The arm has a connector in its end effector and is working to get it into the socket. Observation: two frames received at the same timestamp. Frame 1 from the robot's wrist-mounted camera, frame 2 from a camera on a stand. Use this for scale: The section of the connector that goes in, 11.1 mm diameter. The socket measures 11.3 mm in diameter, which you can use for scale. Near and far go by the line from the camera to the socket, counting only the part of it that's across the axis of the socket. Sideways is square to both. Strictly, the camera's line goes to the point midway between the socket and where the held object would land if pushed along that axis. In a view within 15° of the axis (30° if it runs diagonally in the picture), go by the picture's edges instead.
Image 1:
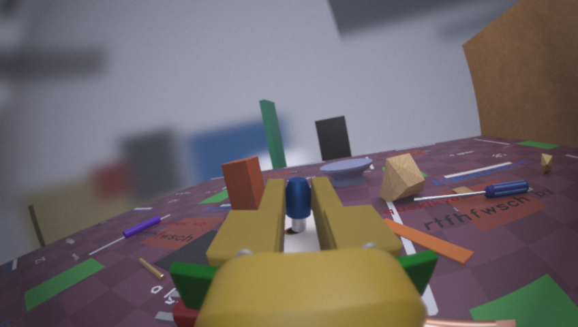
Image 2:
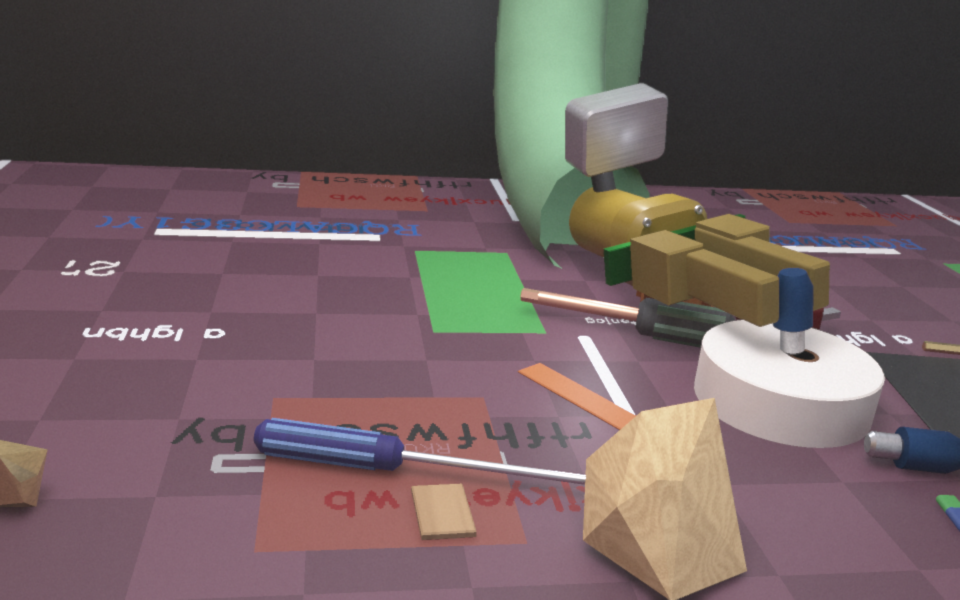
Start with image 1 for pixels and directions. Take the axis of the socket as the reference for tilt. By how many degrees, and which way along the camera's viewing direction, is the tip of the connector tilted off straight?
7° away from the camera
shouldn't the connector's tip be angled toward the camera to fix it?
yes
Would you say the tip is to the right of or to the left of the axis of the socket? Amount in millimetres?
4 mm right
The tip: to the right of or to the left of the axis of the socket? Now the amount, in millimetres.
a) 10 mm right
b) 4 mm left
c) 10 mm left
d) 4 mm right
d
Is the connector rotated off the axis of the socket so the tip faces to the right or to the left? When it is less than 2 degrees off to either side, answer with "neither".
left
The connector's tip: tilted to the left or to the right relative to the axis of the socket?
left
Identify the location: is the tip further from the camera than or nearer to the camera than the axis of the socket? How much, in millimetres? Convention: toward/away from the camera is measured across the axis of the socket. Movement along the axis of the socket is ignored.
3 mm nearer
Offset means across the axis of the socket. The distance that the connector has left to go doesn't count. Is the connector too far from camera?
No
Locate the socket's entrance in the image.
(293, 230)
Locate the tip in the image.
(299, 229)
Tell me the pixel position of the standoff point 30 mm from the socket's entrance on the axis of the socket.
(286, 193)
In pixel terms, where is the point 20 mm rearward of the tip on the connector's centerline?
(298, 206)
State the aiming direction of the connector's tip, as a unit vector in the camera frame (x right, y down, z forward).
[0.04, 0.97, 0.23]
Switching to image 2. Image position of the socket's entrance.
(802, 354)
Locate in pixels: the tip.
(792, 351)
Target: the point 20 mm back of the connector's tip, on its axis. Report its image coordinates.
(792, 312)
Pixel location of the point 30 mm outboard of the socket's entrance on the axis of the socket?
(816, 296)
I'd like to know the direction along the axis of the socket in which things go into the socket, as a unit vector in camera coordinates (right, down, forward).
[-0.08, 0.92, 0.39]
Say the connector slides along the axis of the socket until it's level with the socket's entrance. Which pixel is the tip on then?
(791, 353)
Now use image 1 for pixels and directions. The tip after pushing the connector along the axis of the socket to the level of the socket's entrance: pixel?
(299, 230)
